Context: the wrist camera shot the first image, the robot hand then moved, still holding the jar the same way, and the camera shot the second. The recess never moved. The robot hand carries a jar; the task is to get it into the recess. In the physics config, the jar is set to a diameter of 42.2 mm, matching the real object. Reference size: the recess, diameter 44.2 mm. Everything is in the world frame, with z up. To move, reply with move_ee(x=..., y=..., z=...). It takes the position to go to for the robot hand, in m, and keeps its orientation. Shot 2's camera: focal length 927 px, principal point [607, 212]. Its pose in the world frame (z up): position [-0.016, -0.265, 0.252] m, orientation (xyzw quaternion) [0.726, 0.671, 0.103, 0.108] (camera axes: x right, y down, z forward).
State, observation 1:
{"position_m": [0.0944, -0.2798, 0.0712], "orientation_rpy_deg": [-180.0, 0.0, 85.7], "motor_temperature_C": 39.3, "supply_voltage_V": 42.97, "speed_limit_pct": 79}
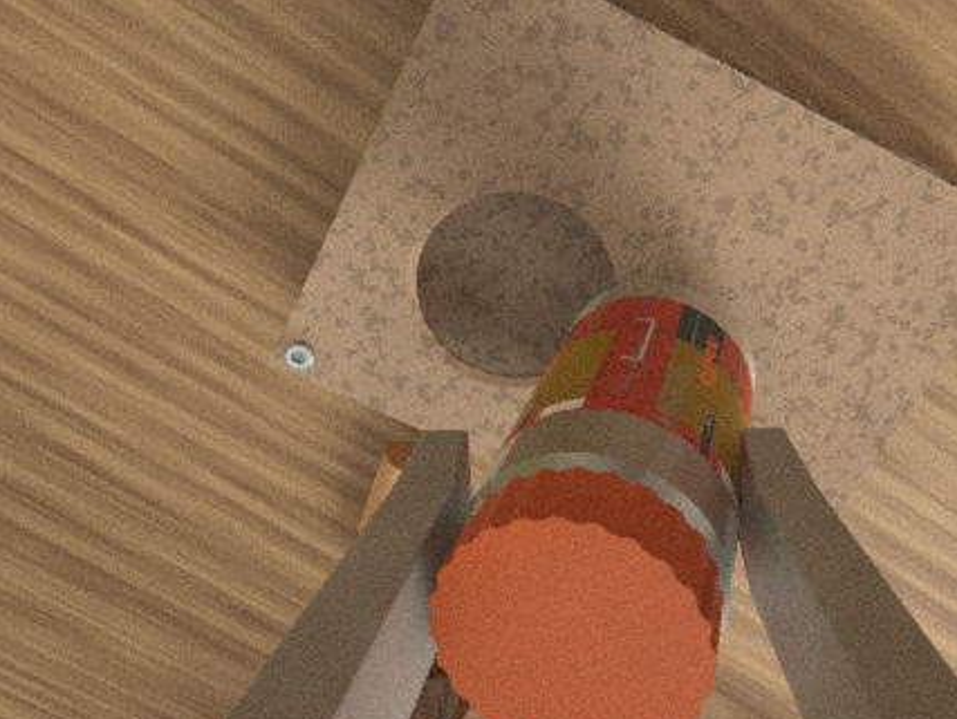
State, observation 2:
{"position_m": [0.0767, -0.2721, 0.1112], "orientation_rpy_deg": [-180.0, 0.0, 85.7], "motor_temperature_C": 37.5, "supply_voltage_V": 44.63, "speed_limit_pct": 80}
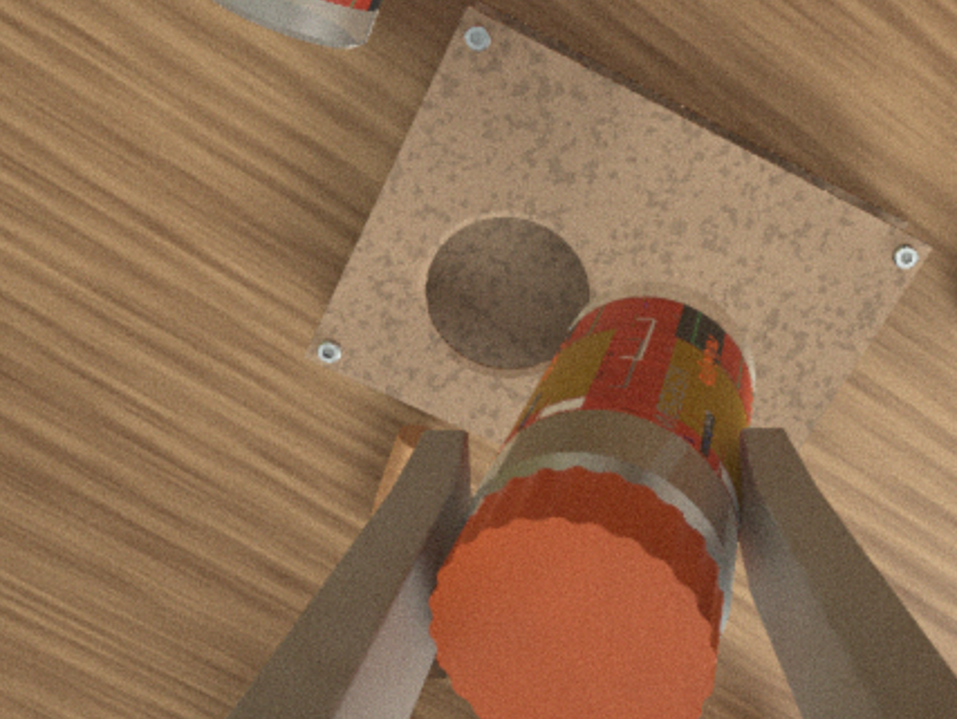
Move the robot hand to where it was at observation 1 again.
move_ee(x=0.0944, y=-0.2798, z=0.0712)
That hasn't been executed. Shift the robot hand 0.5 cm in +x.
move_ee(x=0.0817, y=-0.2721, z=0.1112)
